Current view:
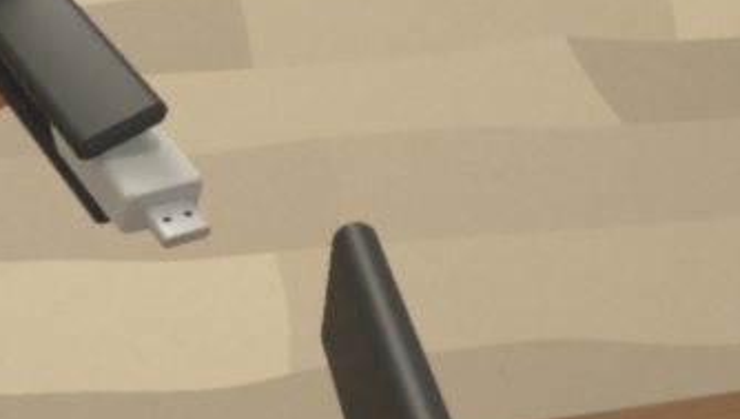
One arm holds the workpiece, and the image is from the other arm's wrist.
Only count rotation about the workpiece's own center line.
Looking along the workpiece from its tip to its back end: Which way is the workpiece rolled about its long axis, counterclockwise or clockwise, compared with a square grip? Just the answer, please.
clockwise
